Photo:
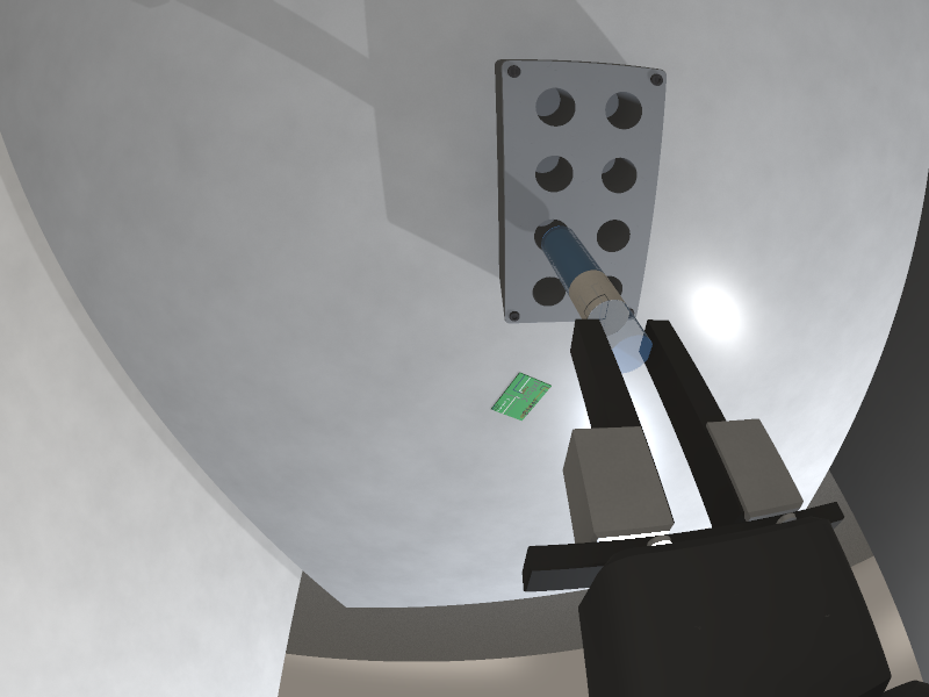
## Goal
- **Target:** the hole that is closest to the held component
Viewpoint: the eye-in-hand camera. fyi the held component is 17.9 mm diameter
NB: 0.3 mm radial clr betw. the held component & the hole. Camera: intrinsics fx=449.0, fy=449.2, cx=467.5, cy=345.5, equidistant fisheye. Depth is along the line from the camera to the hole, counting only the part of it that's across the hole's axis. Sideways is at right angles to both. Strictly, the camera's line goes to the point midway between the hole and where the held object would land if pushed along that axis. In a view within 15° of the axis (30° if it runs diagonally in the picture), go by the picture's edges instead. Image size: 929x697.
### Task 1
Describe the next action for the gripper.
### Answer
Swing the held component's tail end 6.0 degrees left and 8.3 degrees toward the camera, pivoting on its leading end. Shift the held component 2 mm left and 1 mm away from the camera. Then push it straight in.
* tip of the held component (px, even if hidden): x=557, y=241
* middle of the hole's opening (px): x=552, y=236
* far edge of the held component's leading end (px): x=562, y=253
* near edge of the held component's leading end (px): x=552, y=228
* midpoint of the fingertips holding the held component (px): x=618, y=332
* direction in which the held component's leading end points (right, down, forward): [-0.16, -0.65, 0.74]
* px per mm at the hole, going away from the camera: 1.8
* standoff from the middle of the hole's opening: 10 mm
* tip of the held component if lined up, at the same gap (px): x=555, y=243
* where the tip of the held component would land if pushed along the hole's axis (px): x=554, y=233
